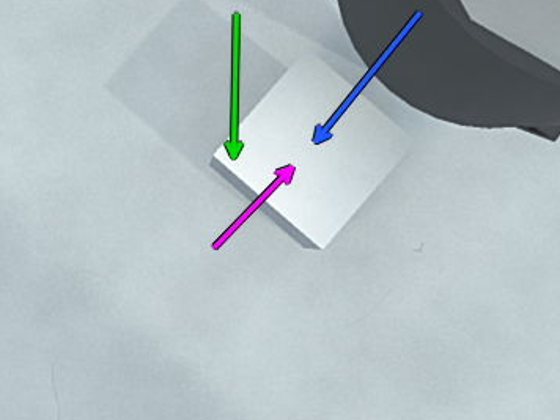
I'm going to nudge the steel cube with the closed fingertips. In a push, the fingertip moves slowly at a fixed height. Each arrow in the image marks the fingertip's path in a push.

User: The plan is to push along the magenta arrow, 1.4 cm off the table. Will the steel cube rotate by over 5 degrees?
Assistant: No
